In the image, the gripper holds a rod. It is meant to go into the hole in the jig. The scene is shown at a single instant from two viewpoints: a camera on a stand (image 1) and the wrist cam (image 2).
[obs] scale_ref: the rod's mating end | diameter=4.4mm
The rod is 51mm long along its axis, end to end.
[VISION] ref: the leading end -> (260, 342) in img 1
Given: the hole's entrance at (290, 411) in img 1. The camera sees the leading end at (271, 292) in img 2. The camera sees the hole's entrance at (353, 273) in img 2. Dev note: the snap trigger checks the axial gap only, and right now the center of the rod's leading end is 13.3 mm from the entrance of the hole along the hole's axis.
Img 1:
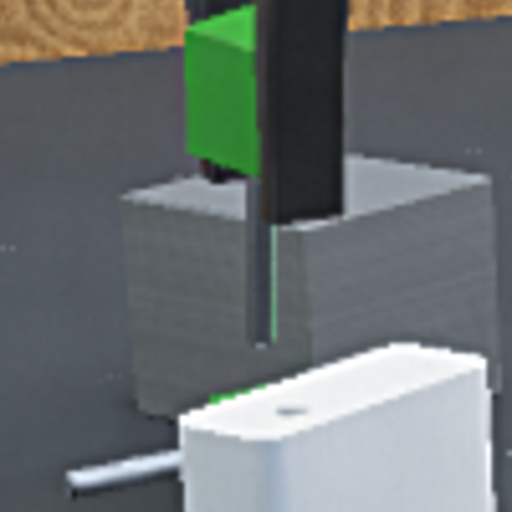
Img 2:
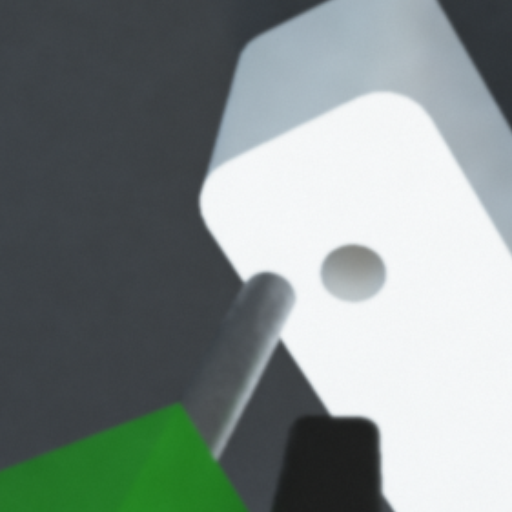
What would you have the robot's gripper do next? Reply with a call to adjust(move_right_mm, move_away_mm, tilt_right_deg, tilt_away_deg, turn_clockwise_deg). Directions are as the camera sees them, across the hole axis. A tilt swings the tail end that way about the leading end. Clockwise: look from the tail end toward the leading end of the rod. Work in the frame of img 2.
adjust(6.5, 4.9, 10, -2, 0)
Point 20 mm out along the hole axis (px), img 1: (282, 287)
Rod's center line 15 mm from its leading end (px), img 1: (261, 252)
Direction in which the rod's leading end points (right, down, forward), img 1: [-0.05, 0.88, 0.46]
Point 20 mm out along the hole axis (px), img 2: (339, 401)
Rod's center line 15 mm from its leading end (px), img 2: (215, 397)
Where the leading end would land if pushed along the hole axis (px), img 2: (285, 214)
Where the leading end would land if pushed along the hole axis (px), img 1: (266, 425)
